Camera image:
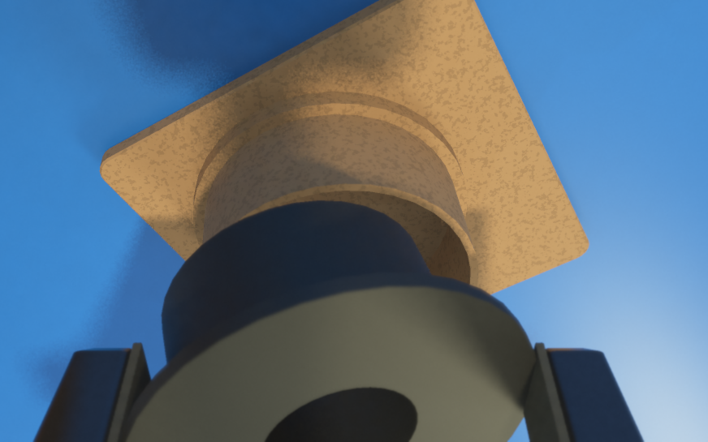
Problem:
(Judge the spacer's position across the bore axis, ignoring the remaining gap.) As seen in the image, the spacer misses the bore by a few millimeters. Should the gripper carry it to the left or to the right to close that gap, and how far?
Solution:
To the right, 6.3 mm
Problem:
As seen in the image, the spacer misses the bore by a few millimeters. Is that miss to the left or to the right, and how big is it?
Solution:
To the left, 6.3 mm
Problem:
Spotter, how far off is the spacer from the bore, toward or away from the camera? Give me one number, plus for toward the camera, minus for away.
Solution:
+12.2 mm
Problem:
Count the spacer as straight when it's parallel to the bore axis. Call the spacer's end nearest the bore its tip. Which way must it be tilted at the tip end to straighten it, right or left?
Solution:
right
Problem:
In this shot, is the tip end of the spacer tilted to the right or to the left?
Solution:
It's tilted to the left.
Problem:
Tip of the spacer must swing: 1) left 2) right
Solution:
2
